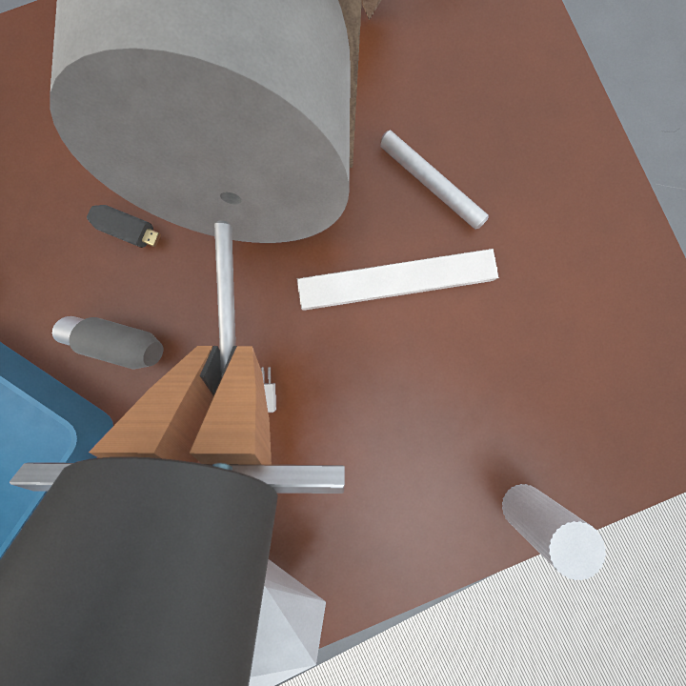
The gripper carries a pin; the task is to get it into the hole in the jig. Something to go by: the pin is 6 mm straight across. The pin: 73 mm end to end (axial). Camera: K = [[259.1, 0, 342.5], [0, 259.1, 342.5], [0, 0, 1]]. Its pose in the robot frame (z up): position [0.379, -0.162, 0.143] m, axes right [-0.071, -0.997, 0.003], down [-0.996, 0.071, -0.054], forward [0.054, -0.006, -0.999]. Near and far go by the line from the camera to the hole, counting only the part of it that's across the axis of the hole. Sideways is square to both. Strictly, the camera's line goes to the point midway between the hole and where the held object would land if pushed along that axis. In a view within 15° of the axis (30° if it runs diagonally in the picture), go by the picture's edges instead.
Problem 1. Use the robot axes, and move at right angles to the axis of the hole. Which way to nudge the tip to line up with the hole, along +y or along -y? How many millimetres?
-y, 2.8 mm

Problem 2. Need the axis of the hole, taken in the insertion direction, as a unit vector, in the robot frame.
[1.00, -0.08, 0.00]

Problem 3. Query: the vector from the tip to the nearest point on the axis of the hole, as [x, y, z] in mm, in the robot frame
[-0.2, -2.8, 0.0]

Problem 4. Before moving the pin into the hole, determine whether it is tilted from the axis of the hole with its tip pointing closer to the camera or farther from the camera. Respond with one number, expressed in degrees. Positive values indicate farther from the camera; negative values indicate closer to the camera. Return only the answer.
-10

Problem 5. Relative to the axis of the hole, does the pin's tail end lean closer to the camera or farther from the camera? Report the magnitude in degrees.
farther, 10 degrees

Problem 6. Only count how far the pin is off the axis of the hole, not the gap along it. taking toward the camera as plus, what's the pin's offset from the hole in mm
-1.2 mm

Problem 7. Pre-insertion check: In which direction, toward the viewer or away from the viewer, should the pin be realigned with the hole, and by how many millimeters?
Toward the viewer, 1.2 mm

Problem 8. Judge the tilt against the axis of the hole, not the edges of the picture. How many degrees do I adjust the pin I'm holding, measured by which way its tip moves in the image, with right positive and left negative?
4°

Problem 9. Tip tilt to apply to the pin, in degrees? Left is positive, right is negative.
-4°

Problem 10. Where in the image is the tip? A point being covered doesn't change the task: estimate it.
[223, 222]

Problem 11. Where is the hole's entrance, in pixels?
[231, 198]

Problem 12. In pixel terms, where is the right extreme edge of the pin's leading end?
[228, 223]

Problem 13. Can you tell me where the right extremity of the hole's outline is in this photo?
[241, 201]

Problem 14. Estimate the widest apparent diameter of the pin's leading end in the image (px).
11 px

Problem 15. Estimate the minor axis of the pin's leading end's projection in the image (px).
3 px

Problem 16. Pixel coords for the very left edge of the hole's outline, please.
[220, 195]

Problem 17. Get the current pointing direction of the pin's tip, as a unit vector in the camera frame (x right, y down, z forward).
[0.02, -0.99, -0.14]

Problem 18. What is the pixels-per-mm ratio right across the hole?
2.9

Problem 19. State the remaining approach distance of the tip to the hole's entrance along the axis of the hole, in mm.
9.5 mm

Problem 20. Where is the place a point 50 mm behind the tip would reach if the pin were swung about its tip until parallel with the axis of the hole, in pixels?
[218, 352]

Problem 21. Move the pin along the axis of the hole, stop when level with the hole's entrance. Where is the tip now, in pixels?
[223, 198]

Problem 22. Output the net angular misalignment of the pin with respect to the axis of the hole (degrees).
11 degrees
